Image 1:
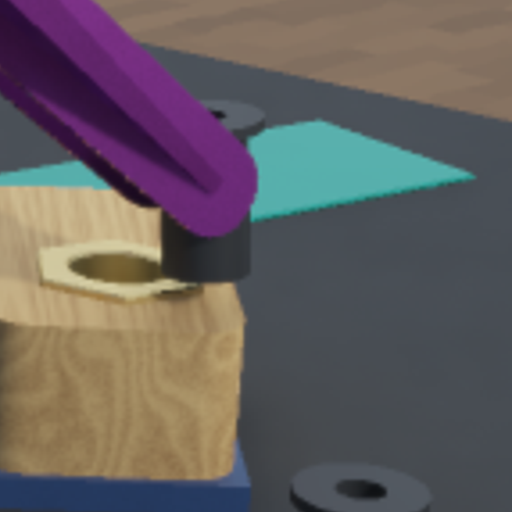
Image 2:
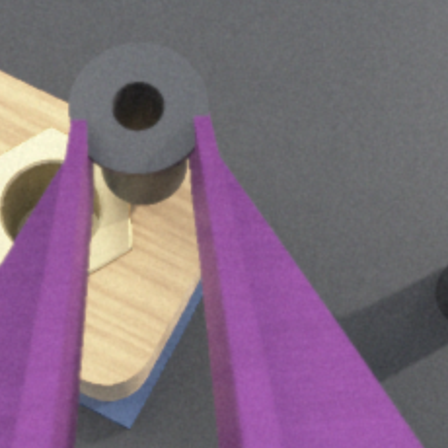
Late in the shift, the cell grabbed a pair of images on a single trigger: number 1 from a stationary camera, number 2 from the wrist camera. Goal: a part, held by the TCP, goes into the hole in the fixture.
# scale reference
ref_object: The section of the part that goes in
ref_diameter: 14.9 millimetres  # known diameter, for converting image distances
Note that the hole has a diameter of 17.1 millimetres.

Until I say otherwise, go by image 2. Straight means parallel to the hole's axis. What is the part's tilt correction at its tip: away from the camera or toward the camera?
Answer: The tip needs 4° toward the camera.
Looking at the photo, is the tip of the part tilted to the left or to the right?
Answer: To the right.
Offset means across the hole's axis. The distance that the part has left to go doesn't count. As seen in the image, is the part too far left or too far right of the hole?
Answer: Too far right
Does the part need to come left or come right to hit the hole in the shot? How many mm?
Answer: Left, 16.6 mm
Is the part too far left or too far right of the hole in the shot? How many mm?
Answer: Right, 16.6 mm
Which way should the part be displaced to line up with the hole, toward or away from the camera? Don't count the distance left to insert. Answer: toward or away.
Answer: toward
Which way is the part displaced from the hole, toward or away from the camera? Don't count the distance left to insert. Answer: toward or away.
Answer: away
